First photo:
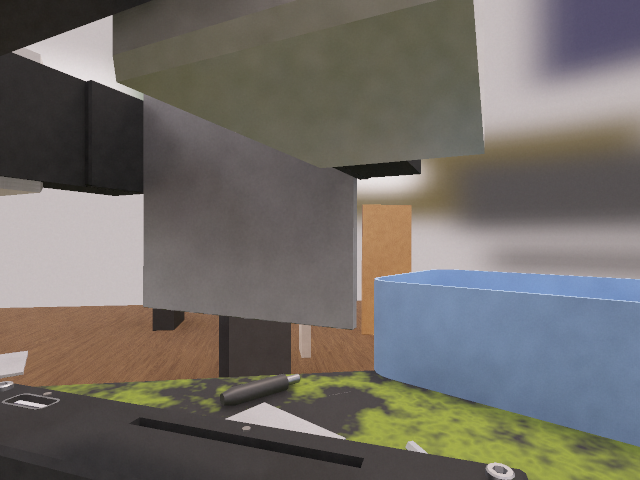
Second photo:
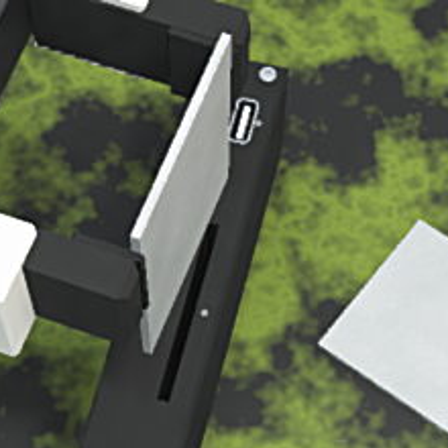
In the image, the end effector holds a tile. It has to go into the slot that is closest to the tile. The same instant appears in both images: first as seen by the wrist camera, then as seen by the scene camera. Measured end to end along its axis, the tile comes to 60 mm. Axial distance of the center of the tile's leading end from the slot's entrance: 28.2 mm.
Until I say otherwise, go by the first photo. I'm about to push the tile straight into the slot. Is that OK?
Not yet. Roll the tile 6.7° anticlockwise, as seen from its top. Then guide it straight in.
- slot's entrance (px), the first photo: (236, 439)
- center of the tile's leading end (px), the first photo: (236, 316)
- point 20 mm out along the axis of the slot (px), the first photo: (236, 352)
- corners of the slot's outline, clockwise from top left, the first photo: (128, 423), (139, 417), (364, 458), (360, 468)
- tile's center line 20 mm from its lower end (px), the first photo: (236, 228)
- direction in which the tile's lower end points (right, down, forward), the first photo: [0.00, 1.00, 0.00]
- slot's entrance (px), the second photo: (188, 310)
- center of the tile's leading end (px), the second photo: (186, 262)
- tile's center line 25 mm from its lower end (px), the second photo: (185, 213)
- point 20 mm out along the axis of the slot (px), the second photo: (187, 276)
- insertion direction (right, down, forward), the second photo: [0.03, 0.33, 0.94]
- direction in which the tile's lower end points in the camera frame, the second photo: [0.03, 0.33, 0.94]
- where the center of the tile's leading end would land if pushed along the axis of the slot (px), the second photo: (188, 310)
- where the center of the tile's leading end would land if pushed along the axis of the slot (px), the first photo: (236, 439)
